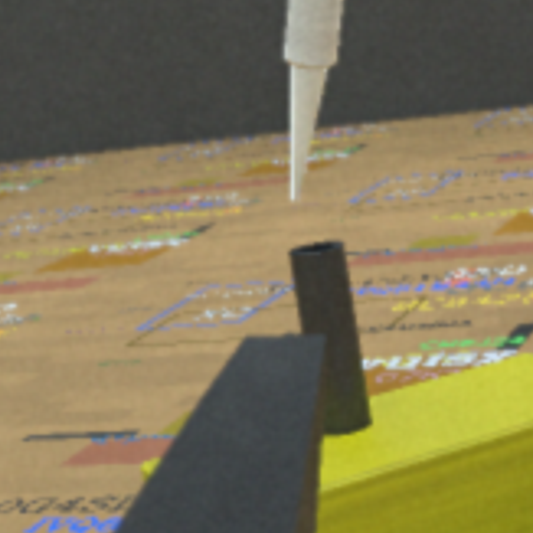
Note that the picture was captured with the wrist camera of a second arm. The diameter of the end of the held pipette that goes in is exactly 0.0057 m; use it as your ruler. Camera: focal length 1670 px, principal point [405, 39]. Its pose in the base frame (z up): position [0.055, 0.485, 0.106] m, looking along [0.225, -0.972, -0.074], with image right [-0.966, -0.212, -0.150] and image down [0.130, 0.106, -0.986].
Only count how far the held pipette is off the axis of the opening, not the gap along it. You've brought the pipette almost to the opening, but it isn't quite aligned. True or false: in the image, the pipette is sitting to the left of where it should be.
True
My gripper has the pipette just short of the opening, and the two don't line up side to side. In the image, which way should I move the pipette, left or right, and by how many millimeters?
Right, 2 mm
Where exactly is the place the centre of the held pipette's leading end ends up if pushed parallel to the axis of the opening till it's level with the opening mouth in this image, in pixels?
[303, 248]
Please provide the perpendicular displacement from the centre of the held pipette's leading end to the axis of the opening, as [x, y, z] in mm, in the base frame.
[-2.3, 0.2, 0.0]
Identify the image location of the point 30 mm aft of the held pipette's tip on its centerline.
[314, 19]
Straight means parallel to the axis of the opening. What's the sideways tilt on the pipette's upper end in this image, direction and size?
Right, 14°
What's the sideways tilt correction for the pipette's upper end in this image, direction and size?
Left, 14°
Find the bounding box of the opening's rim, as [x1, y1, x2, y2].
[296, 242, 335, 252]
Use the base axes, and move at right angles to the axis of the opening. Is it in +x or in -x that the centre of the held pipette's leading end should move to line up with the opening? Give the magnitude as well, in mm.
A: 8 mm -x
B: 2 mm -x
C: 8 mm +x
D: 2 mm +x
B
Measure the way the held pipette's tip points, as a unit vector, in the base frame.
[0.29, -0.09, -0.95]
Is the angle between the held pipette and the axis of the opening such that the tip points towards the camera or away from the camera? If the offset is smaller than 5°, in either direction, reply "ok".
Away
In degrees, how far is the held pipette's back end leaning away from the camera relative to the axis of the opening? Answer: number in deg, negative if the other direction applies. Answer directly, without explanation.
-10
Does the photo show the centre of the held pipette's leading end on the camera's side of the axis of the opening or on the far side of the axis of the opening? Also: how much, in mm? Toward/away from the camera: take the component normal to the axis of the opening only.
Can't tell exactly from this view: probably between 1 mm to the camera's side and 11 mm to the far side. A closer look or another angle would help.
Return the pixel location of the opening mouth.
[316, 247]
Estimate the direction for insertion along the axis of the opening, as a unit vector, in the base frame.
[0.00, 0.00, -1.00]
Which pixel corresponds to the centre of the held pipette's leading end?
[295, 199]
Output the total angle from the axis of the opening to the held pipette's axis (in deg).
17°
